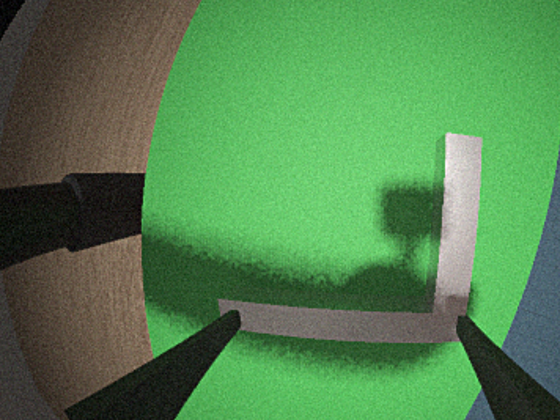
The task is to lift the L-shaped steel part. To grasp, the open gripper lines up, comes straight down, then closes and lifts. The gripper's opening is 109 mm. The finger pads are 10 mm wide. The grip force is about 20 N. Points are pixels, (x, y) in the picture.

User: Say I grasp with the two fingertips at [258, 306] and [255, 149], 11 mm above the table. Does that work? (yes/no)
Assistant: no
